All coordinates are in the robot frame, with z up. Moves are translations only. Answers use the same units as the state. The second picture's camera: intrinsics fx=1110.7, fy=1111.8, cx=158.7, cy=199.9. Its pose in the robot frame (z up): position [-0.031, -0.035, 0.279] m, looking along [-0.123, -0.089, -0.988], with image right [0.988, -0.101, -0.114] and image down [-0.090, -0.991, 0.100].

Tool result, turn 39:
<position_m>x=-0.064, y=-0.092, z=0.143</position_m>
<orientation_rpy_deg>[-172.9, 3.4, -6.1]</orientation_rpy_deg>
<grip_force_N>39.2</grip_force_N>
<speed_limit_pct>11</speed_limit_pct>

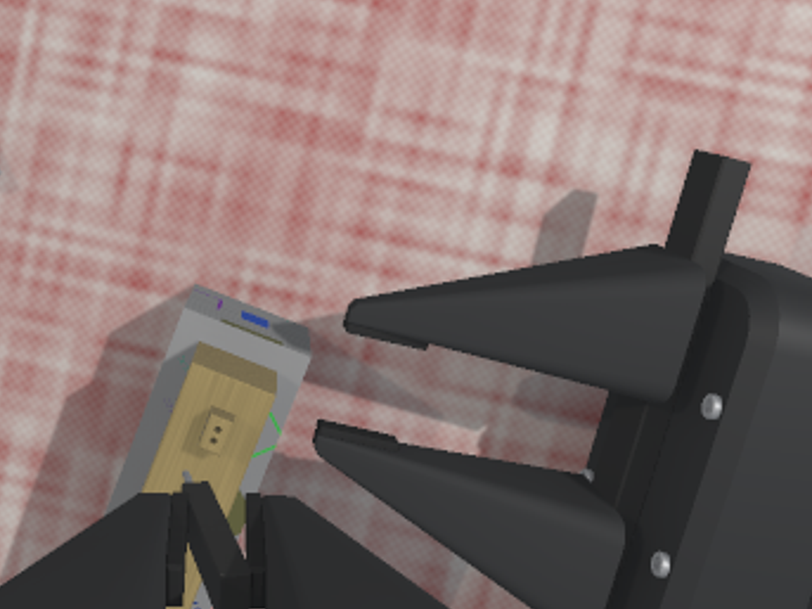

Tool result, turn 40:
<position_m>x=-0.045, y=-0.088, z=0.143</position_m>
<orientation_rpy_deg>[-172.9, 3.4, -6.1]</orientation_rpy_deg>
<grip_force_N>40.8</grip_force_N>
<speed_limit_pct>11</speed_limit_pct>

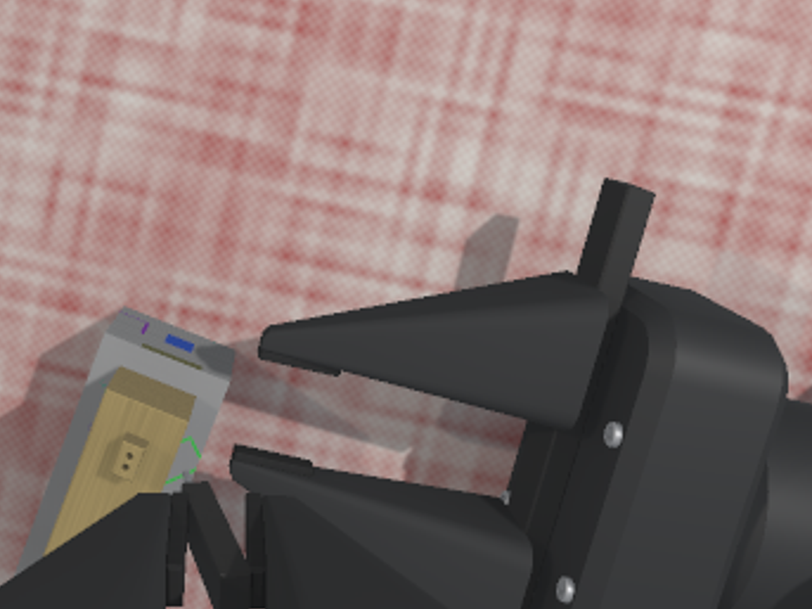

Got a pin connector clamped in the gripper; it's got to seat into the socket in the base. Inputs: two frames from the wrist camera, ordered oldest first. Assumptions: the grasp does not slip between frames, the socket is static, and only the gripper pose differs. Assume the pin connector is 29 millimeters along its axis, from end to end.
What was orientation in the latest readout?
[-172.9, 3.4, -6.1]
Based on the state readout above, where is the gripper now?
x=-0.045, y=-0.088, z=0.143
